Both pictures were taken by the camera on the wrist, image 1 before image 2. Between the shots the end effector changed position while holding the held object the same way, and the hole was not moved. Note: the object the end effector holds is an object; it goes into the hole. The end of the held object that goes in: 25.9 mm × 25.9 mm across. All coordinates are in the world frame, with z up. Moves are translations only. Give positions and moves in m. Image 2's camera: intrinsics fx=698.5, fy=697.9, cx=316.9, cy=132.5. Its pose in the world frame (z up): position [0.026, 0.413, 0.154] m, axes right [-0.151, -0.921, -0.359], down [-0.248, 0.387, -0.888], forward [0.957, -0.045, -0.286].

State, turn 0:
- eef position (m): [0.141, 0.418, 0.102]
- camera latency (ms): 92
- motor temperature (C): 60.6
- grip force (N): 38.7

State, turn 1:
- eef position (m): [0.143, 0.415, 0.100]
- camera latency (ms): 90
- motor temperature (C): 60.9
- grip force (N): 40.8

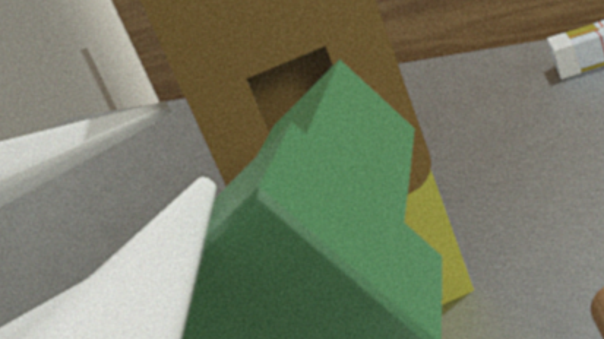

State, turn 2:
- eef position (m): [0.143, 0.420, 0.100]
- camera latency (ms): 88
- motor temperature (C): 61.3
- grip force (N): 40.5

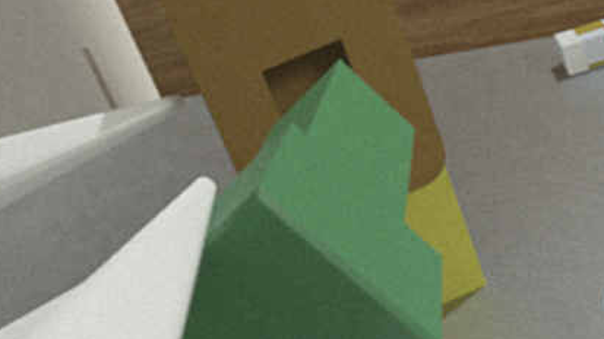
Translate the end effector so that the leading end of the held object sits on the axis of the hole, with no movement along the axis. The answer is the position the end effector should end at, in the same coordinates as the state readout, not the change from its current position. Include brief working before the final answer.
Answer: Now at [0.143, 0.420, 0.100]
Move by [0.000, 0.000, -0.001]
x: 0.143 + 0.000 = 0.143
y: 0.420 + 0.000 = 0.420
z: 0.100 - 0.001 = 0.099
Answer: [0.143, 0.420, 0.099]
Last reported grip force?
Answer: 40.5 N
